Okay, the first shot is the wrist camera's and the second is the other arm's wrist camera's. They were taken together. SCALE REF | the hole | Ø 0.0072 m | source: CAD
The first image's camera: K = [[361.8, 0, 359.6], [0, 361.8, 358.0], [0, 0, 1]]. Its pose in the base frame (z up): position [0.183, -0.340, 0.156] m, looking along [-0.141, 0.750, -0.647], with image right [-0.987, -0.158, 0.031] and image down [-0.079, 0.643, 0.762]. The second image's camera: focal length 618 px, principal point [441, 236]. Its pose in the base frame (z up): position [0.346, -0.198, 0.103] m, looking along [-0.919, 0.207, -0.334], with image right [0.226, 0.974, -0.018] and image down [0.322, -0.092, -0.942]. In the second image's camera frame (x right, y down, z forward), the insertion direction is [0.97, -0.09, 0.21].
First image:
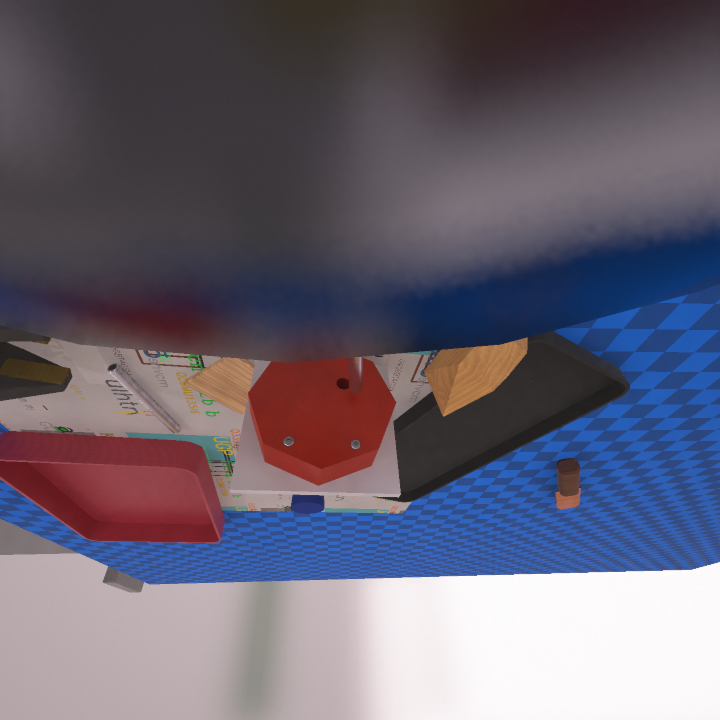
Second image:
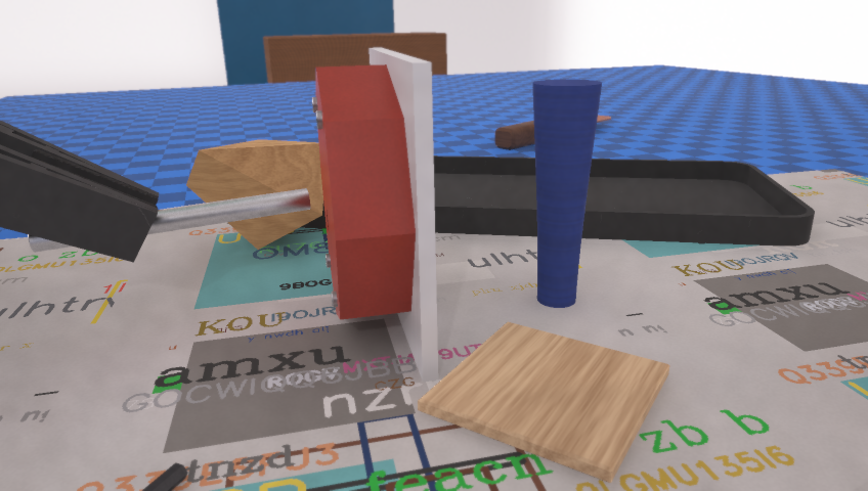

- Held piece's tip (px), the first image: [355, 387]
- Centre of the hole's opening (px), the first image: [343, 383]
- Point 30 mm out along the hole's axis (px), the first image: [351, 344]
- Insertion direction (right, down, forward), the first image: [-0.16, 0.64, 0.75]
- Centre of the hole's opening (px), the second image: [327, 220]
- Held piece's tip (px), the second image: [308, 198]
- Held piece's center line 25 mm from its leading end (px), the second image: [223, 211]
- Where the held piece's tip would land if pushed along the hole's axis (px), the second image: [325, 197]
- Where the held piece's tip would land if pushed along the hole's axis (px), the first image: [354, 393]
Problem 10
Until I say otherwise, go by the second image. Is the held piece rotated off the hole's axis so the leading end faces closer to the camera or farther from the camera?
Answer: Farther
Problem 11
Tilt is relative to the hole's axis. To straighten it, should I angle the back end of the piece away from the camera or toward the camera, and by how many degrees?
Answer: Away from the camera, 8 degrees
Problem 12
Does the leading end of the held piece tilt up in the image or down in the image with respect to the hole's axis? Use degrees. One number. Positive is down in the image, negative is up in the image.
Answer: -4
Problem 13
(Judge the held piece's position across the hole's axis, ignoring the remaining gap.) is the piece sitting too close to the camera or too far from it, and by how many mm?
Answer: too far from the camera, 3.6 mm
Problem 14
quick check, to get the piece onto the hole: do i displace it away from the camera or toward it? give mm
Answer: toward the camera, 3.6 mm
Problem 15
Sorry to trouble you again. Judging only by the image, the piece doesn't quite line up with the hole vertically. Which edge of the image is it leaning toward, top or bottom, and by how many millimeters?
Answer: Top, 7.0 mm
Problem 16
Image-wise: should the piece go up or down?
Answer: Down
